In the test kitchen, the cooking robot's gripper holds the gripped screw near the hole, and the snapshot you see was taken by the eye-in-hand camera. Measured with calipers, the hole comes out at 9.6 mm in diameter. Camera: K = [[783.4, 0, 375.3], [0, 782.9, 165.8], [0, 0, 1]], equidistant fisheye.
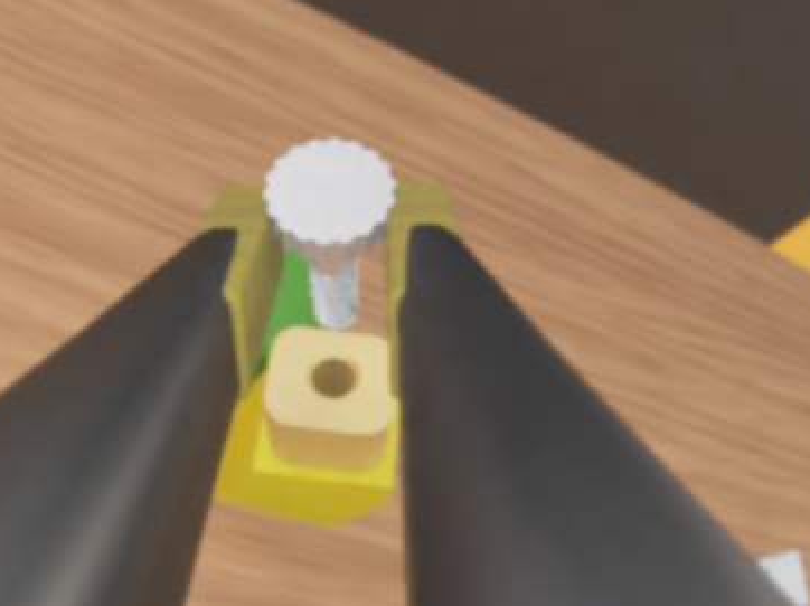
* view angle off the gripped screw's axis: 28.1°
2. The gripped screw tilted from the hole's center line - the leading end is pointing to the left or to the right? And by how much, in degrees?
right, 2.5°
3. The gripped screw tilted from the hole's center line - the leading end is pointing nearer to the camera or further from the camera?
further
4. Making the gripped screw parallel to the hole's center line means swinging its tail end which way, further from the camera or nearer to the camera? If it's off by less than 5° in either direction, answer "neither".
neither
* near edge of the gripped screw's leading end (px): [335, 330]
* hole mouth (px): [333, 375]
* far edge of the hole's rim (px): [334, 355]
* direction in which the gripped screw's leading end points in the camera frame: [-0.02, 0.63, 0.78]
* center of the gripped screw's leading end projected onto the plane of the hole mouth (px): [333, 370]
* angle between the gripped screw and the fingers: 55.5°
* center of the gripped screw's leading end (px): [335, 311]
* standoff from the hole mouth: 24.8 mm
